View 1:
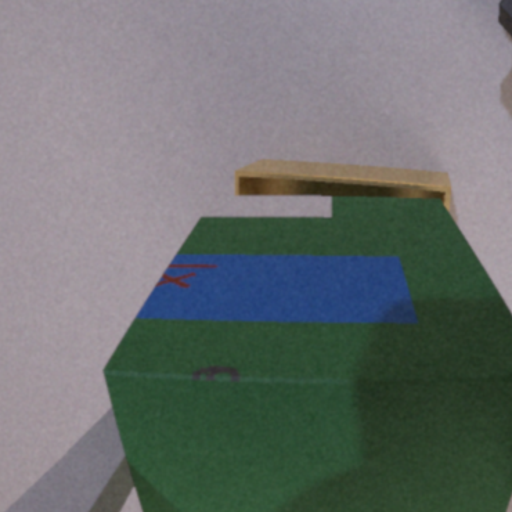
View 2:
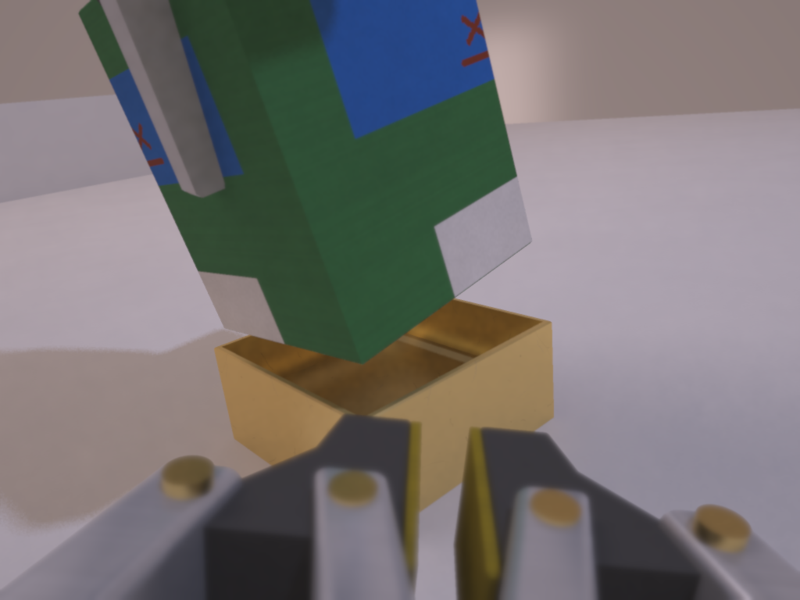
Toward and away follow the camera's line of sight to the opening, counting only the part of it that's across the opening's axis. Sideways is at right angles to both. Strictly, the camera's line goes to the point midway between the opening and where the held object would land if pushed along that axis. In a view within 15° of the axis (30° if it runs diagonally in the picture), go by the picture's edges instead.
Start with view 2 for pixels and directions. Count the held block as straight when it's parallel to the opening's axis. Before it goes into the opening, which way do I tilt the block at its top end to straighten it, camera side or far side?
Far side

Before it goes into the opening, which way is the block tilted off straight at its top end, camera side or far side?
Camera side

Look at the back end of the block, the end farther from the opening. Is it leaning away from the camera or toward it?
Toward it

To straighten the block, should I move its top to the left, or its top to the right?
Top to the right

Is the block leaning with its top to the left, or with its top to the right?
Top to the left
